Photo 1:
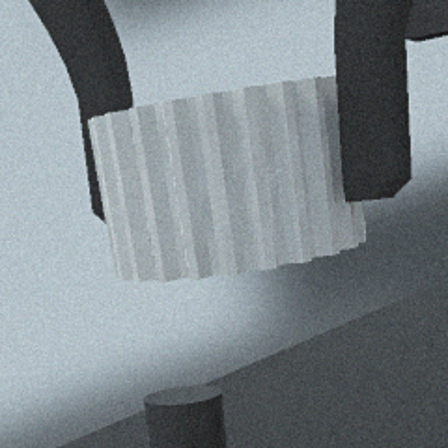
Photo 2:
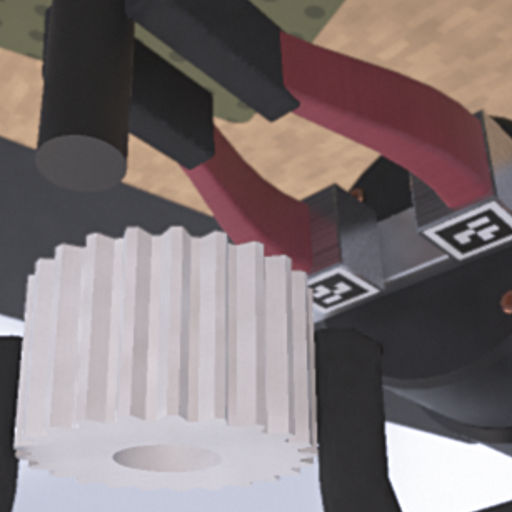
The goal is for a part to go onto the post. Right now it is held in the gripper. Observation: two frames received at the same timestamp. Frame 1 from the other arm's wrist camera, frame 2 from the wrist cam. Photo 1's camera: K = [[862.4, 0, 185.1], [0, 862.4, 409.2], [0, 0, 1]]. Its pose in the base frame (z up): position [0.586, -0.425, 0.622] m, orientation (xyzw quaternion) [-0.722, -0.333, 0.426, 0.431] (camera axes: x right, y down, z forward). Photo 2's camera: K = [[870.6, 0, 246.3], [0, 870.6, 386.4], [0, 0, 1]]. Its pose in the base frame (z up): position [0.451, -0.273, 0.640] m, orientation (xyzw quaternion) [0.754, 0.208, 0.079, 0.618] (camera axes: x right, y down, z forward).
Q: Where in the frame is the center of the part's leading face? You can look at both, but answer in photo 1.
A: (239, 256)
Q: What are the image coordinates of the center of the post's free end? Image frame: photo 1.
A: (182, 395)
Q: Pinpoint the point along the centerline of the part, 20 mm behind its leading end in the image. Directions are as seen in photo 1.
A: (218, 101)
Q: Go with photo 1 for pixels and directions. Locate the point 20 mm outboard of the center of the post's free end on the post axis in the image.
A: (167, 260)
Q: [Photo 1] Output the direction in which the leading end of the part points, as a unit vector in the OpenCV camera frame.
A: [0.16, 0.95, 0.29]
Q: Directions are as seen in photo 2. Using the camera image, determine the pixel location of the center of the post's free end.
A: (81, 165)
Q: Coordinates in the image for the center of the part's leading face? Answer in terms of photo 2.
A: (172, 296)
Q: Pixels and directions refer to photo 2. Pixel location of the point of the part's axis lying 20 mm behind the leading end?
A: (167, 456)
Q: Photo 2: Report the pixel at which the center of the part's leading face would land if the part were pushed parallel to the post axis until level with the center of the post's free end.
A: (175, 161)
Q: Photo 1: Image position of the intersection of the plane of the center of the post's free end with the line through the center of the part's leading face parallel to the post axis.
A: (252, 399)
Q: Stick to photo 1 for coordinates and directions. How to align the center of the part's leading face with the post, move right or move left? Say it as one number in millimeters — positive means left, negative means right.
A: 10.1
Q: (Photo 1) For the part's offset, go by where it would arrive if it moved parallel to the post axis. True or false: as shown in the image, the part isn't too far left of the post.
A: True
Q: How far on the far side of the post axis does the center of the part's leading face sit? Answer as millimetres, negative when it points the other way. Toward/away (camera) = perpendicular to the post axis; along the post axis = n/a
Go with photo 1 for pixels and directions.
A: -7.3
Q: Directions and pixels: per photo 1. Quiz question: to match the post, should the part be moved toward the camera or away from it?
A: Away from it
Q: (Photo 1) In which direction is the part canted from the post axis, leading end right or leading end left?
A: Right
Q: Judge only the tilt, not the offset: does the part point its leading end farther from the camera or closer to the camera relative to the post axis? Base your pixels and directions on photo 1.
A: Farther
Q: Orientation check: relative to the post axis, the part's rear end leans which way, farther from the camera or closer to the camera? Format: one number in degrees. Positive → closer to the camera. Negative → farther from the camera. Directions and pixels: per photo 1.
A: 3
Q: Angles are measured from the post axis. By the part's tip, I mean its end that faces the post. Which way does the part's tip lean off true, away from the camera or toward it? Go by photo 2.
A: Toward
